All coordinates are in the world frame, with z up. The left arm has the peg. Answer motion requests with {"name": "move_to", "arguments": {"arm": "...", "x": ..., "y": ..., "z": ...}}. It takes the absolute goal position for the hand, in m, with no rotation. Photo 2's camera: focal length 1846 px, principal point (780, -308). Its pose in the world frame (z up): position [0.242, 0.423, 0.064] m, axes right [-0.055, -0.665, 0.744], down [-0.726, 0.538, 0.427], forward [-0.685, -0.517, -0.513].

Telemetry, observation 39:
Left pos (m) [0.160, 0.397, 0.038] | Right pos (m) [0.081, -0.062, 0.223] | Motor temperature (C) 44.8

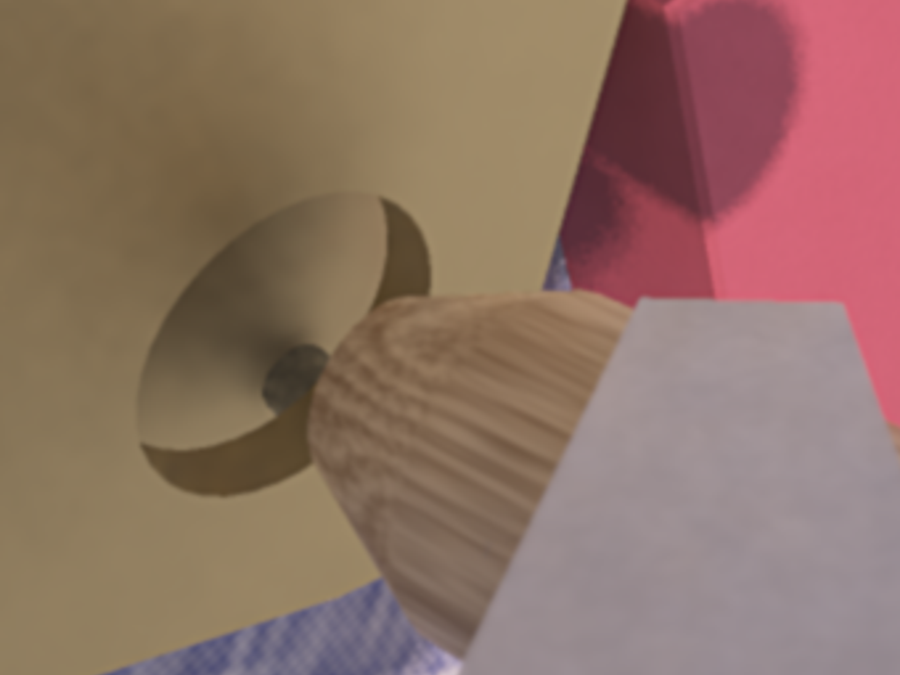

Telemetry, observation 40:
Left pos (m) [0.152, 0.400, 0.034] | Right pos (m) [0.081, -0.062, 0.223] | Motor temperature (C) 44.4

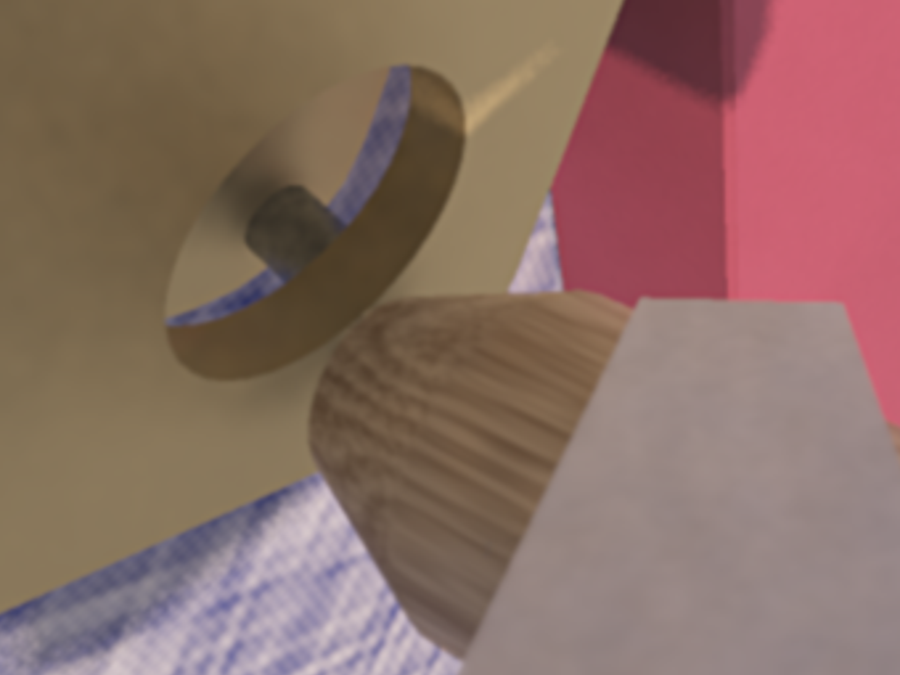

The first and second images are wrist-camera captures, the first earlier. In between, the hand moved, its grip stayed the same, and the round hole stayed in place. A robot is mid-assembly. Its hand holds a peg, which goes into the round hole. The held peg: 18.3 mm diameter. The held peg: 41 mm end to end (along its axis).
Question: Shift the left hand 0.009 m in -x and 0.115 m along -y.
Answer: {"name": "move_to", "arguments": {"arm": "left", "x": 0.143, "y": 0.285, "z": 0.034}}
